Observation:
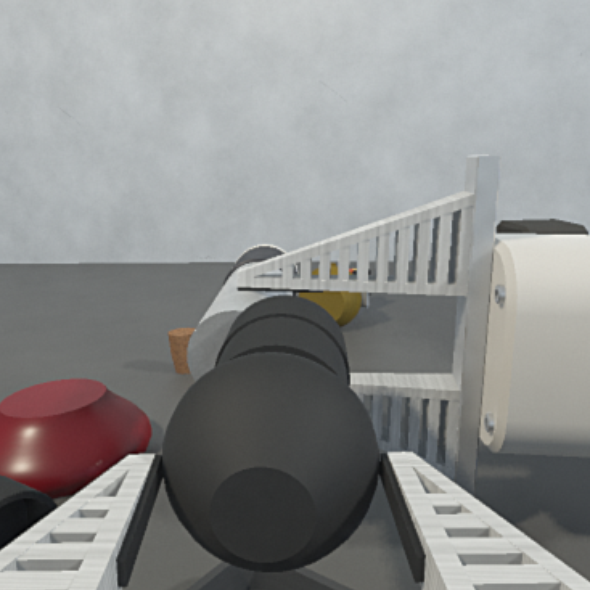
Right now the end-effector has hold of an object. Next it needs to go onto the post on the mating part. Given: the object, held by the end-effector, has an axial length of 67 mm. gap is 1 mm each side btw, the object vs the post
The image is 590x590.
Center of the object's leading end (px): (285, 353)
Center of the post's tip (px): (235, 357)
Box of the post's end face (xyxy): [187, 310, 283, 402]
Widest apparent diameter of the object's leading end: 121 px
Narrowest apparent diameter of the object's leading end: 114 px
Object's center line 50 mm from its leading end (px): (271, 454)
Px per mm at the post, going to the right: 4.0
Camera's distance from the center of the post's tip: 15.0 cm
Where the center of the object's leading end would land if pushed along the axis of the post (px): (285, 353)

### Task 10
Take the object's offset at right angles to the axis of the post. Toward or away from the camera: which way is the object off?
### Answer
Toward the camera

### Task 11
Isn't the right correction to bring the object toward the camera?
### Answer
No
